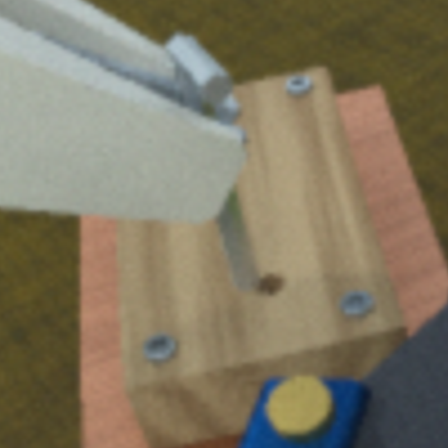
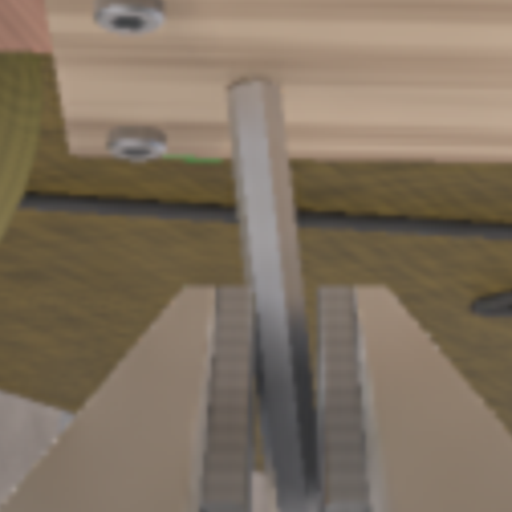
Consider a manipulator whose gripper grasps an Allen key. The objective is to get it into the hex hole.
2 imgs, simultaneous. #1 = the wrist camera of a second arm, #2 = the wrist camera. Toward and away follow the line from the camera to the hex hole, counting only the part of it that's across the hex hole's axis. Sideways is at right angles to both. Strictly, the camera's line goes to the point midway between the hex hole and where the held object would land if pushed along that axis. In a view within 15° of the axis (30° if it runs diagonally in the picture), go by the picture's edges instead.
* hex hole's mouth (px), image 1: (270, 284)
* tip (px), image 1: (247, 285)
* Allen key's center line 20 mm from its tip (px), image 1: (213, 161)
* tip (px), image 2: (252, 87)
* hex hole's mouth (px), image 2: (254, 89)
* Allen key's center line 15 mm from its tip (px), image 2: (274, 289)
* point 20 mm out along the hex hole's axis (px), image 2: (253, 356)
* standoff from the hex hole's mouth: 0.9 mm
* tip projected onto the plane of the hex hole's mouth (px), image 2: (252, 75)
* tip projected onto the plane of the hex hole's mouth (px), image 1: (248, 290)
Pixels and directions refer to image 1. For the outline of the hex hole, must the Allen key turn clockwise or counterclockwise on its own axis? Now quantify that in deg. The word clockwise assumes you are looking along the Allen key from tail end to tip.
Hard to tell from this view: probably between 34° clockwise and 2° counterclockwise. A closer look or another angle would help.
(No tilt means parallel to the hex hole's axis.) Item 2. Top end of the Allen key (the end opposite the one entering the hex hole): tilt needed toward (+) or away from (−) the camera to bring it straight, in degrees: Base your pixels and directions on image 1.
6°
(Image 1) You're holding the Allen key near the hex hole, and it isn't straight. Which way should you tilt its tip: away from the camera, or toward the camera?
away
